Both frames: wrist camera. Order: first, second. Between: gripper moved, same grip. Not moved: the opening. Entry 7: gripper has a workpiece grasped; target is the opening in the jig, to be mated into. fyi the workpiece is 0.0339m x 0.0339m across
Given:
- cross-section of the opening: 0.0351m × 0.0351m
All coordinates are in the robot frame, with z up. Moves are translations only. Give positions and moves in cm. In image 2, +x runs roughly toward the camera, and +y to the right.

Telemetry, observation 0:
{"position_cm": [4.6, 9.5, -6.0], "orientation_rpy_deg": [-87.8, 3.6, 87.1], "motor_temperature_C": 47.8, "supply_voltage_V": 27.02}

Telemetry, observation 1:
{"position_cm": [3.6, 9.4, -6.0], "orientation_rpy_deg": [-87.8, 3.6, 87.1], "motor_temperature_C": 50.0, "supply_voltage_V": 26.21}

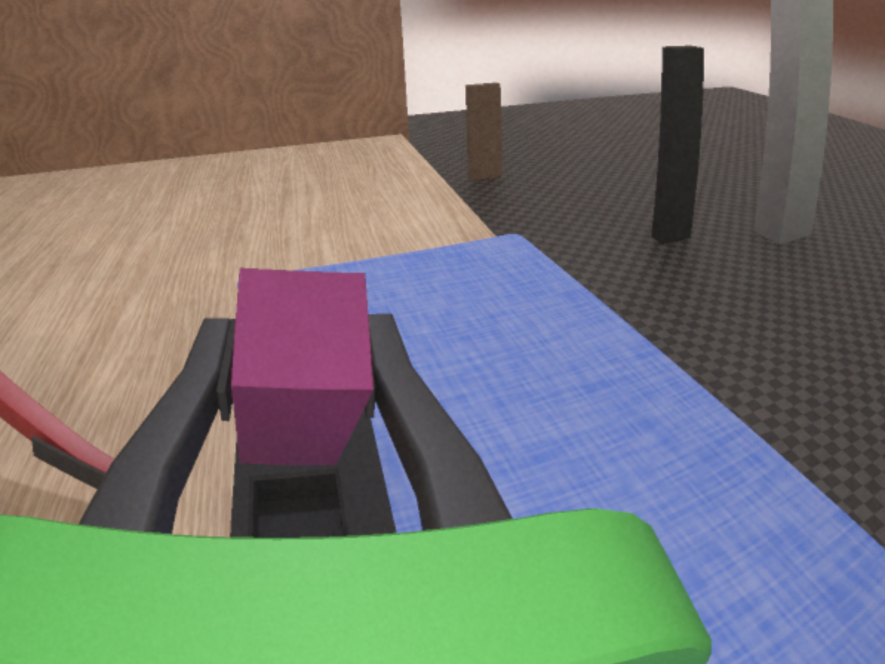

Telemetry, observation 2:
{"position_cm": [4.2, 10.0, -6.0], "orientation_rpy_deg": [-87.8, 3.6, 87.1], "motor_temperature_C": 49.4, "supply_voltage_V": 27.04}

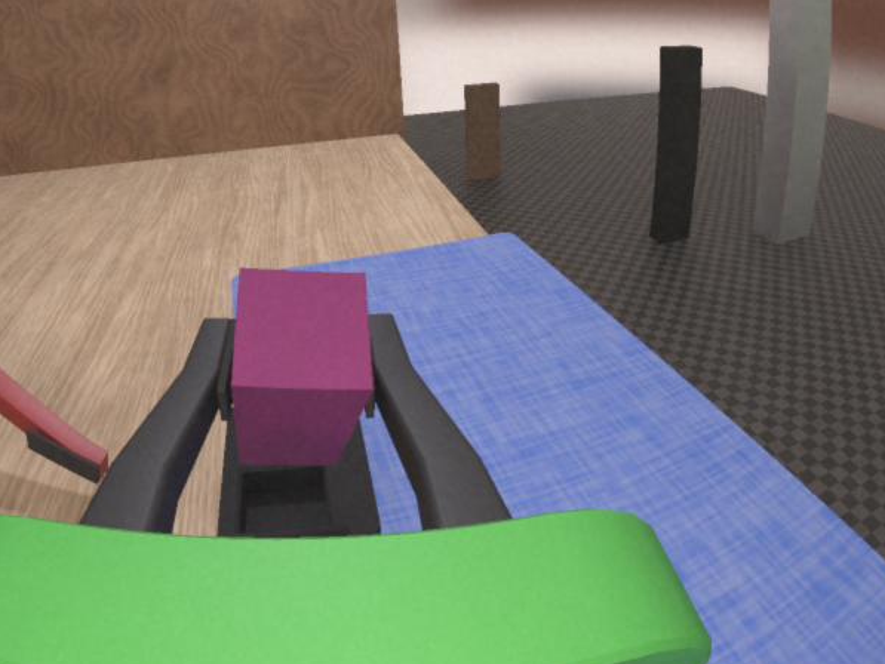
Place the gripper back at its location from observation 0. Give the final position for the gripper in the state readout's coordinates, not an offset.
[4.6, 9.5, -6.0]
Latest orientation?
[-87.8, 3.6, 87.1]
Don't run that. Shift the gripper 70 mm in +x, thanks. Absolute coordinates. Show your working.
Now at [4.2, 10.0, -6.0]
Move by [7.0, 0.0, 0.0]
x: 4.2 + 7.0 = 11.2
y: 10.0 + 0.0 = 10.0
z: -6.0 + 0.0 = -6.0
Answer: [11.2, 10.0, -6.0]
